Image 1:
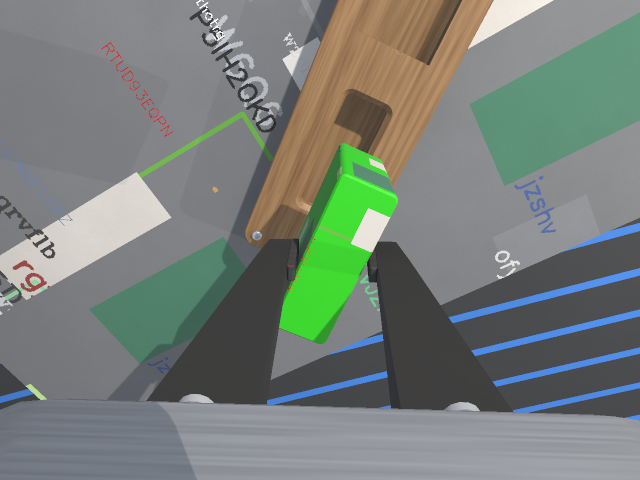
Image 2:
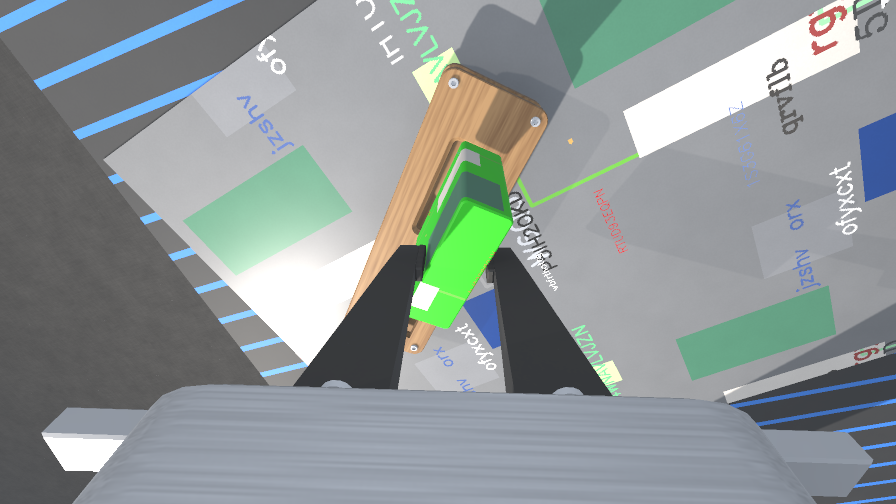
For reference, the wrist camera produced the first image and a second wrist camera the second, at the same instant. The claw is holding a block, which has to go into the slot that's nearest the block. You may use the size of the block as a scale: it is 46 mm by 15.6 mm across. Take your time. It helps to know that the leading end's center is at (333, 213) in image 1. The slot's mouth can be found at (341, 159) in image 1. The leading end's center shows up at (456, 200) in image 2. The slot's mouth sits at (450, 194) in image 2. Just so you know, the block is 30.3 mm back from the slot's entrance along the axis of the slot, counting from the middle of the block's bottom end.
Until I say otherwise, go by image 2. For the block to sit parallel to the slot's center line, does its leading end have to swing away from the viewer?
Yes
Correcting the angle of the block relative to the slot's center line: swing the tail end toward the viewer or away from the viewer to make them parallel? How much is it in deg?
5° toward
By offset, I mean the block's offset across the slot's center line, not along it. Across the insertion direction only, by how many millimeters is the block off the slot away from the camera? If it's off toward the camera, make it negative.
-10 mm
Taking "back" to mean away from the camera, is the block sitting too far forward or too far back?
too far forward
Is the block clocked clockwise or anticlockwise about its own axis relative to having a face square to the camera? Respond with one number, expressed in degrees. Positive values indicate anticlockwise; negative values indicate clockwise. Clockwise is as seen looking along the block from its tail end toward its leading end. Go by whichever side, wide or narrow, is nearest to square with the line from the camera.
-23
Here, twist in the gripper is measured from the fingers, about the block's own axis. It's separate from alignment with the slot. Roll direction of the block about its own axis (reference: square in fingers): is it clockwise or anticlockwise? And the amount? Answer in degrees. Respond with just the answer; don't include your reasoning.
23° clockwise
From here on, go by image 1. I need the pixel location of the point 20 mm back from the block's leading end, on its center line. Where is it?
(332, 233)
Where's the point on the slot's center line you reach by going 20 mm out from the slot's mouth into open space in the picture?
(342, 175)
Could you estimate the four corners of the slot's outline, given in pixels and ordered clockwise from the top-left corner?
(348, 92), (389, 111), (336, 218), (298, 202)
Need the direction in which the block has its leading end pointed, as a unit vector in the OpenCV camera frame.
[0.03, -0.37, 0.93]
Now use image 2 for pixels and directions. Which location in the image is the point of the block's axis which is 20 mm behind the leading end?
(455, 228)
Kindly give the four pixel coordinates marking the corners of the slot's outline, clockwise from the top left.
(454, 140), (490, 155), (446, 242), (414, 229)
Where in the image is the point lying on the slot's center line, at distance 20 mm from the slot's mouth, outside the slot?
(449, 213)
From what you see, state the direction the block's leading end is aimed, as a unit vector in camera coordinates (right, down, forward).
[0.03, -0.57, 0.82]
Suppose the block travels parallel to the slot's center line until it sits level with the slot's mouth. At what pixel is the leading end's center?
(457, 173)
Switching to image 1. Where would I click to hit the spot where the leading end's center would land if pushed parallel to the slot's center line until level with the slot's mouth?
(333, 183)
